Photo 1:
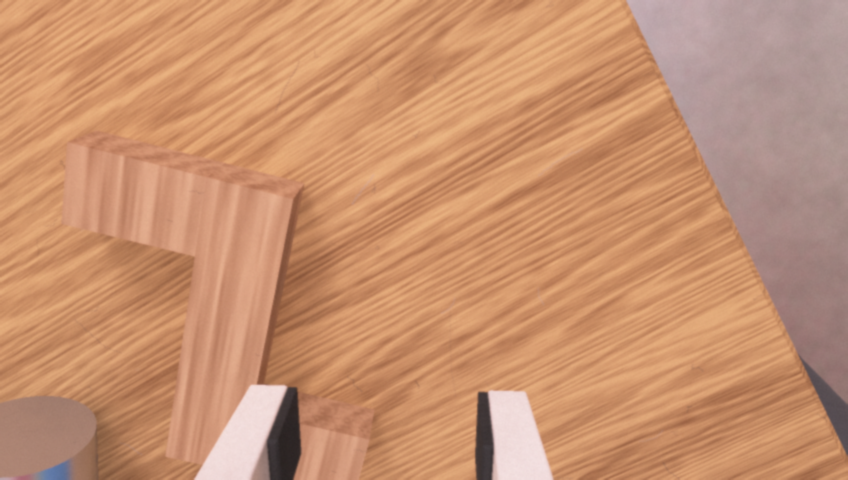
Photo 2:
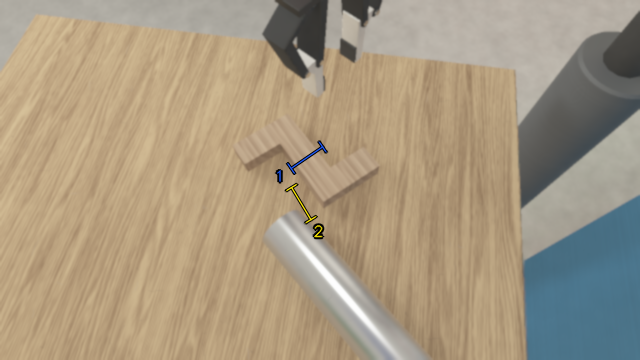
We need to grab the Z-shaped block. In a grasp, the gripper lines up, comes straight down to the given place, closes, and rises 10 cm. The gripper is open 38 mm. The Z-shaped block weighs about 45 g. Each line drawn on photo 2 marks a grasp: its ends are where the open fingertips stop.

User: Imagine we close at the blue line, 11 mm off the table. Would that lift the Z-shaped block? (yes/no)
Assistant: yes
